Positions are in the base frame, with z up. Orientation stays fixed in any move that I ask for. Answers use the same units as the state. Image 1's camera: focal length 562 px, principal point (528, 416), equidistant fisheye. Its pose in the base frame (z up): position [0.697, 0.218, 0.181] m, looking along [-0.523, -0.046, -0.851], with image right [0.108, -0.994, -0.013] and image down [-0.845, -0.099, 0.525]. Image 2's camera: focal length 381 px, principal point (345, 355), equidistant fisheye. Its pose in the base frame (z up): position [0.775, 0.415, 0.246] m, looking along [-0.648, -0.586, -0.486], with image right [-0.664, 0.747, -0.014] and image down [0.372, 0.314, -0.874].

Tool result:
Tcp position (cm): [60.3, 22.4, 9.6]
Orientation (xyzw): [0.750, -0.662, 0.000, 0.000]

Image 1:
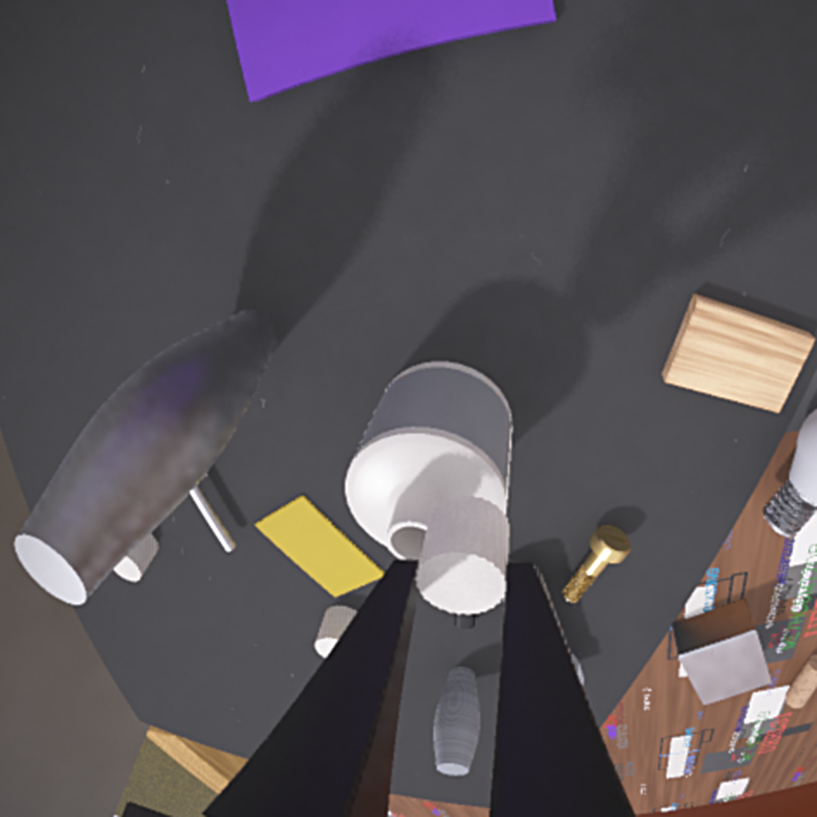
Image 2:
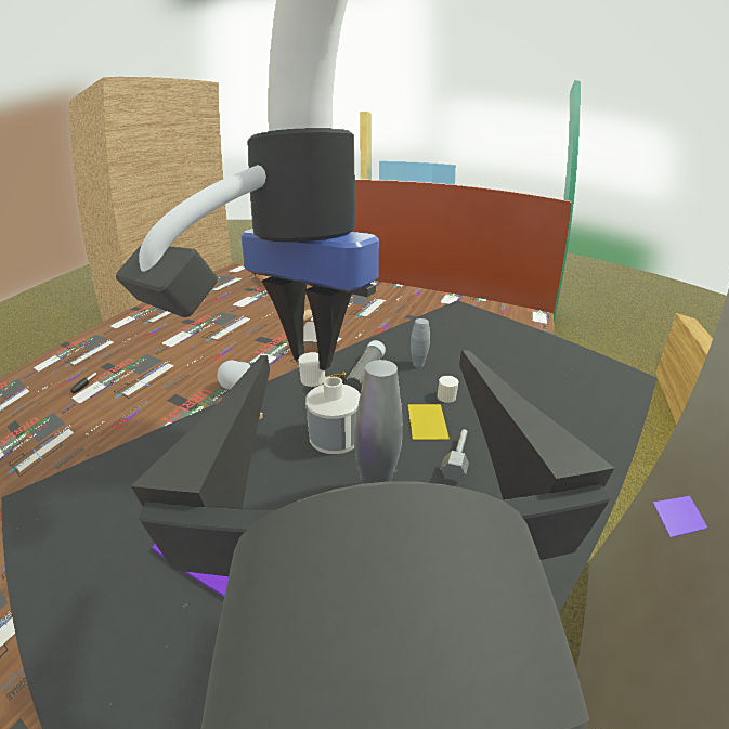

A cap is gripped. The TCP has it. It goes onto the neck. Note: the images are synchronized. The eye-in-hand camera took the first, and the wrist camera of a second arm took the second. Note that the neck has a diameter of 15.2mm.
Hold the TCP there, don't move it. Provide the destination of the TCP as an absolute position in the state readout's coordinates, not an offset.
[60.3, 22.4, 9.6]
